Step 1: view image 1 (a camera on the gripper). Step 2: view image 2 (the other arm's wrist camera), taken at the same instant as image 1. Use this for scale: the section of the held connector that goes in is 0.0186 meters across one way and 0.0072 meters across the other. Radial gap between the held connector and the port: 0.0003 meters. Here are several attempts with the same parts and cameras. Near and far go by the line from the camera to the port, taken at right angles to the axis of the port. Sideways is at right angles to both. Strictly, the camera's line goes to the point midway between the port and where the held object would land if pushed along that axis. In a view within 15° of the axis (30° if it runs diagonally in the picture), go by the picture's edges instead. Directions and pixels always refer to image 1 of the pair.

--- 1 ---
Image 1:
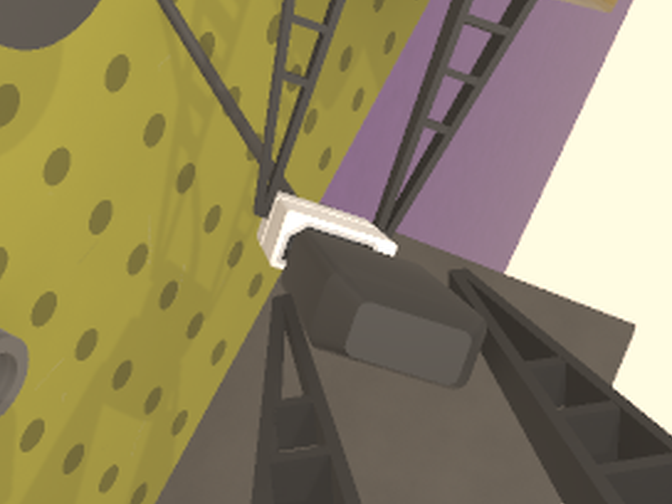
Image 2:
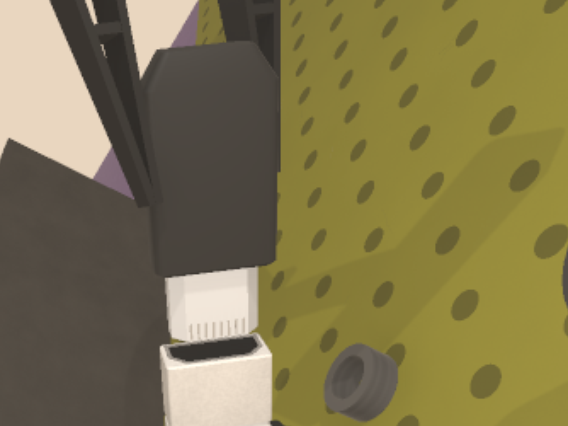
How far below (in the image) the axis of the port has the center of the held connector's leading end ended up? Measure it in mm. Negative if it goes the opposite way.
-0.1

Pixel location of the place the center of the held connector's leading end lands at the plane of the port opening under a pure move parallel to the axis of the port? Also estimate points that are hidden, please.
x=334, y=254

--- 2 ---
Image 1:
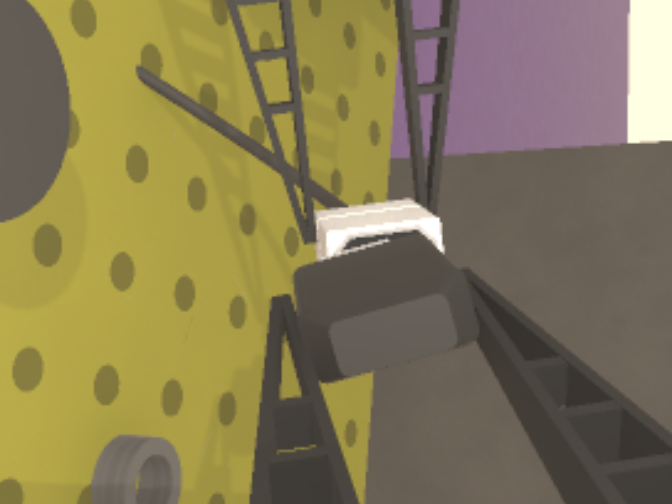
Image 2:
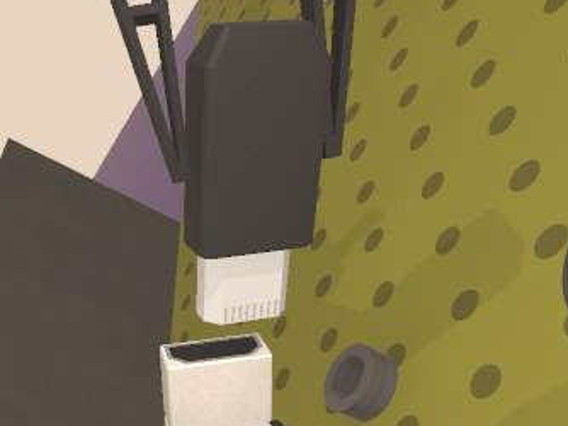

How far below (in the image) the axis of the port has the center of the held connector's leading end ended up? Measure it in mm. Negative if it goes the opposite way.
1.1

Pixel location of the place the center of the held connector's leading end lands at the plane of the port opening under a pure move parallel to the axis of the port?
x=353, y=258

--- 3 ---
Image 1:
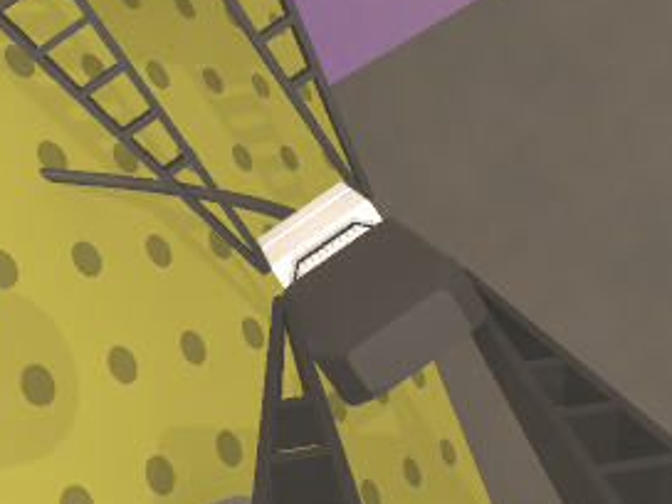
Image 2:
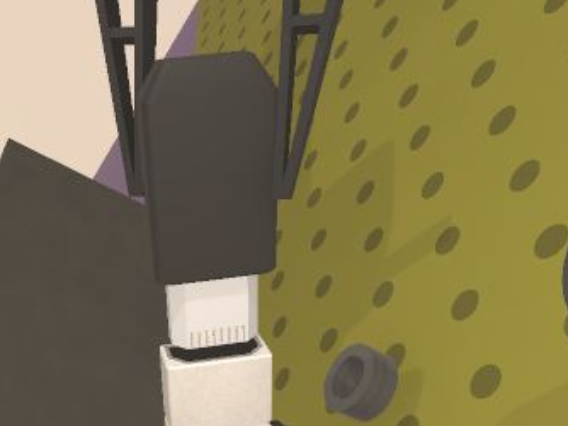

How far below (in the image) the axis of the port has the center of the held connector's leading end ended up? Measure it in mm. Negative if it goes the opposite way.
-0.1

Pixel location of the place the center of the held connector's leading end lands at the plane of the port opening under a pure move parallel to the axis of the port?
x=335, y=256

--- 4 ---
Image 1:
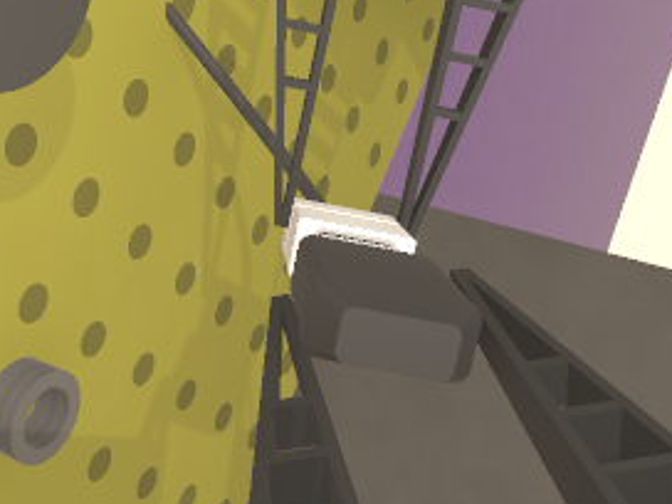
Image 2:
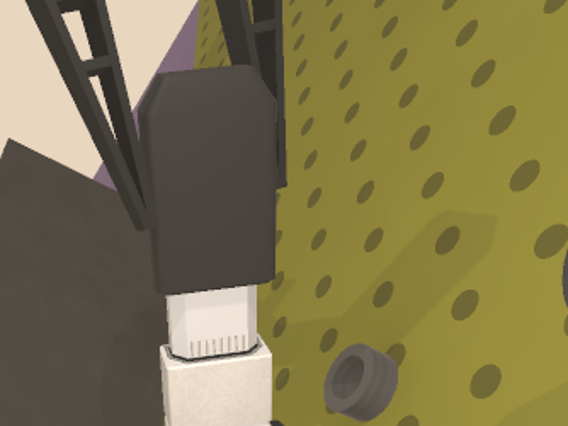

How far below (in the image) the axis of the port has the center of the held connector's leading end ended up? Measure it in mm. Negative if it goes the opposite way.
0.0

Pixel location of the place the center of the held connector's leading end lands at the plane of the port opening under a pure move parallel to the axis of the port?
x=352, y=257

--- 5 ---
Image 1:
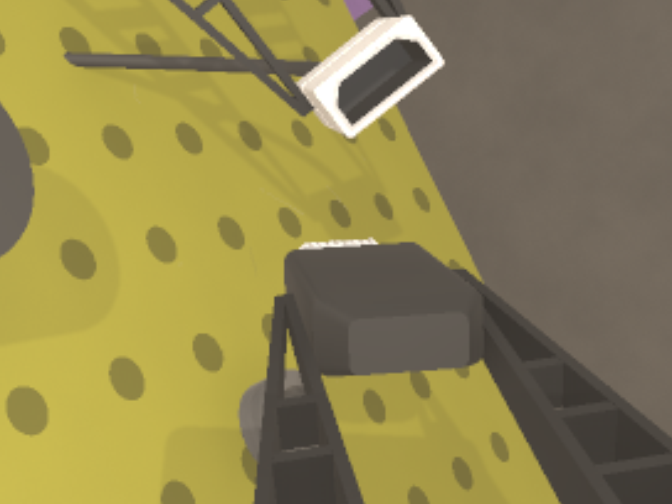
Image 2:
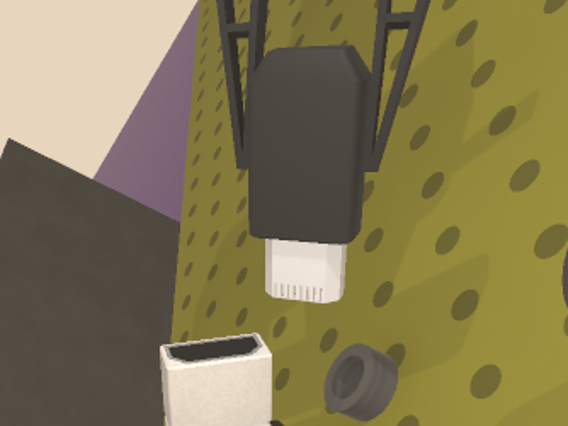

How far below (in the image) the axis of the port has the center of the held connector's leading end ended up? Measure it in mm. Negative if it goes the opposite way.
34.2

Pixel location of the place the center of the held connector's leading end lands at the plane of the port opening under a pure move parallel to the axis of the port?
x=338, y=259

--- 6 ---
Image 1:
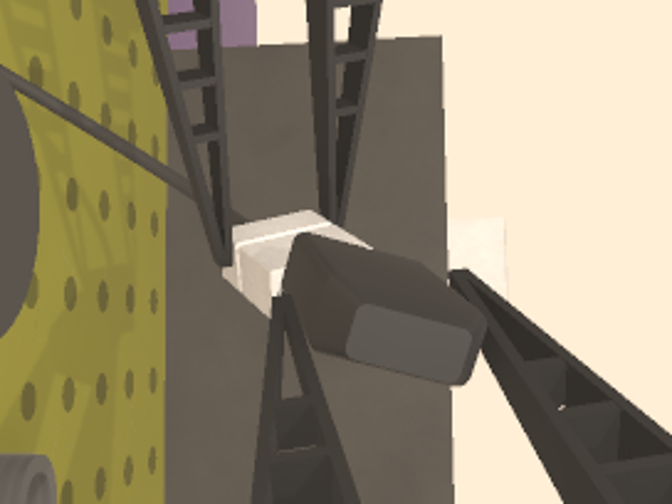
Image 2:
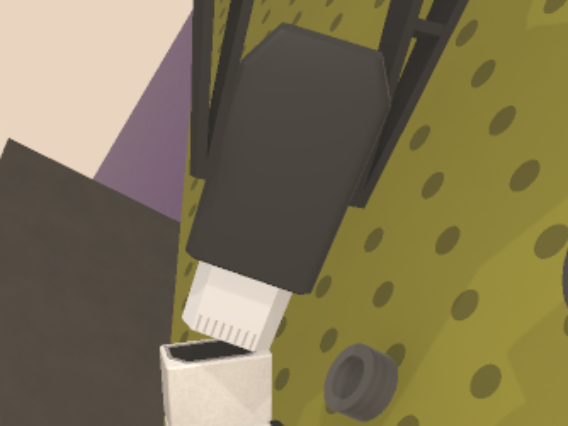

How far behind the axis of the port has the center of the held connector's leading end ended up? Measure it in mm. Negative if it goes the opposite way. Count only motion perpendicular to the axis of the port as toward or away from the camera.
-6.3

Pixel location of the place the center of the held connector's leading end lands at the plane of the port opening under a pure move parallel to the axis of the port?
x=319, y=246
